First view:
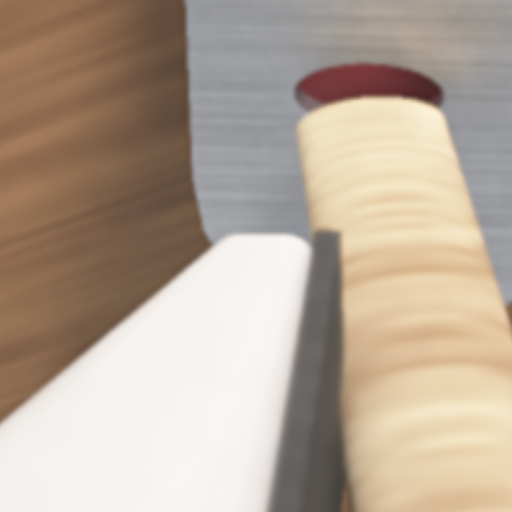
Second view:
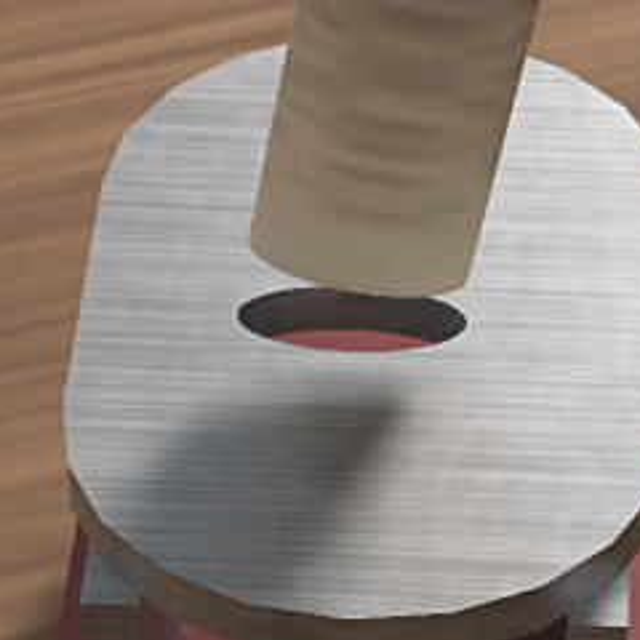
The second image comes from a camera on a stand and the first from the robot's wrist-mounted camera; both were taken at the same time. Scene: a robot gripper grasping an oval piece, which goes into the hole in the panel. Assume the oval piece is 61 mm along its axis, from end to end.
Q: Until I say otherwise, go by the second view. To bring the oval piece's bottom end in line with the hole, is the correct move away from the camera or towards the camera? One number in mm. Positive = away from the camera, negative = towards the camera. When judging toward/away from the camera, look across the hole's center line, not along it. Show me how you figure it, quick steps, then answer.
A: The second view: tip at (356, 269), hole at (352, 318)
The first view: tip at (369, 121), hole at (369, 94)
Let g be the gap along the axis, d the offset away from the second view's camera, and s the offset to the right in the second view
s ≈ 0.2 mm
In the second view it looks 2.6 mm out along the axis: 0.78 g + 0.62 d = 2.6
In the first view it looks 2.1 mm out along the axis: 0.39 g - 0.9 d - 0.2 s = 2.1
Solving: g = 3.9 mm, d = -0.7 mm
Answer: 0.7
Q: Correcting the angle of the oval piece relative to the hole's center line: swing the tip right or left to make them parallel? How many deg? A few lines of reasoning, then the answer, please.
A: Tip at (356, 269)
10 mm back along its center line: (389, 127)
If it were straight, that would be at (355, 112)
The difference has a component of 33.2 px right
At about 19.82 px/mm, that's 33.2 / 19.82 = 1.7 mm
Its tail end leans asin(1.7 / 10) = 10° that way, so its tip points left
Answer: Right, 10°
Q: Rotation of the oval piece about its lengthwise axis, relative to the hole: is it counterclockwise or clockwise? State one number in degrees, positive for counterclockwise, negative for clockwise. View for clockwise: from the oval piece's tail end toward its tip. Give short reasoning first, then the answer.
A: Across its tip, its midline runs from (262, 253) to (449, 285)
Matched to the hole, that would run from (262, 252) to (449, 285)
So it's rolled about 1° counterclockwise
Answer: 1
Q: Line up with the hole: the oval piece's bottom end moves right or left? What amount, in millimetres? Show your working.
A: Tip at (356, 269), hole at (352, 318)
Gap along the axis ≈ 3.9 mm
Pushed straight in, it lands at (356, 327)
Its miss has a component of 4.4 px right
Scale that way ≈ 18.87 px/mm
Offset = 4.4 / 18.87 = 0.2 mm
Answer: Left, 0.2 mm
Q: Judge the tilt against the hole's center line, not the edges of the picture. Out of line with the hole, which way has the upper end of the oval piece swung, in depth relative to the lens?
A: Toward the lens
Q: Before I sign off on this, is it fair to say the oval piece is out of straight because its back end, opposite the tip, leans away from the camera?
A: No
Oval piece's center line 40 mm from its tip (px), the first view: (448, 459)
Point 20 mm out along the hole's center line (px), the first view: (350, 205)
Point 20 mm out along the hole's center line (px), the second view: (350, 1)
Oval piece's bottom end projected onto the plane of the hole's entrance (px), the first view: (372, 103)
